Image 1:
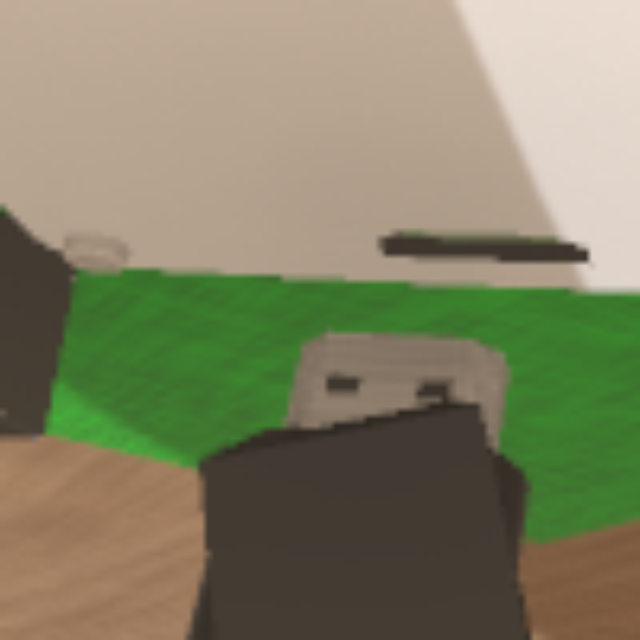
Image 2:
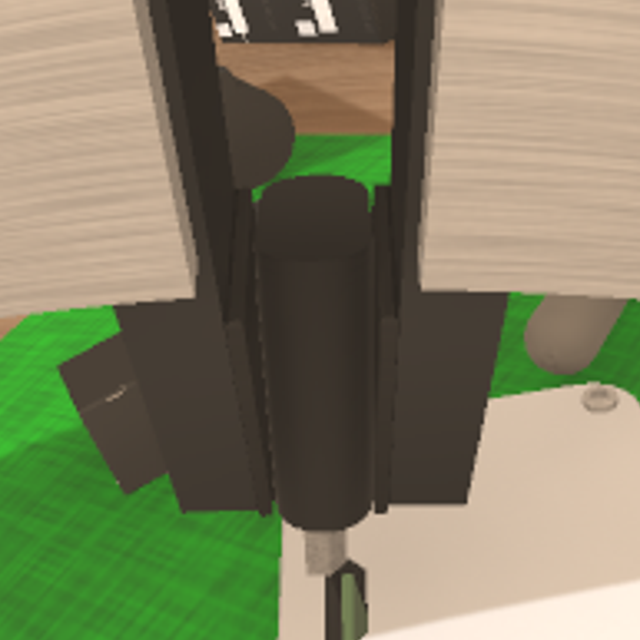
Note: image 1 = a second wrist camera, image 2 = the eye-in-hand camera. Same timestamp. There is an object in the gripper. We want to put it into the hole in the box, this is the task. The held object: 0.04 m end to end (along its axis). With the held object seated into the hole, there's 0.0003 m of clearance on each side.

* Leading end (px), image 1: [404, 350]
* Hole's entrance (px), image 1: [481, 247]
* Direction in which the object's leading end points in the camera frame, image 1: [0.24, -0.74, 0.62]
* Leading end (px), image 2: [326, 533]
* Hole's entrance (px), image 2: [345, 603]
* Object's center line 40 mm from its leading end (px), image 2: [314, 218]
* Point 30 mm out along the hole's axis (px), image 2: [266, 407]
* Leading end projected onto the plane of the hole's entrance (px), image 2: [343, 576]
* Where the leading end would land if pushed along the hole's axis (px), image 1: [417, 246]

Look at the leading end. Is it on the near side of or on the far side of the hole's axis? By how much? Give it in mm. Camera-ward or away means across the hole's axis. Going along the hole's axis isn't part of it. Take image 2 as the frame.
Far side, 4.4 mm

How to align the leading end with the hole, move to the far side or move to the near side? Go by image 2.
Near side

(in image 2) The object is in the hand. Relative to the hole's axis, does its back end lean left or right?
Right
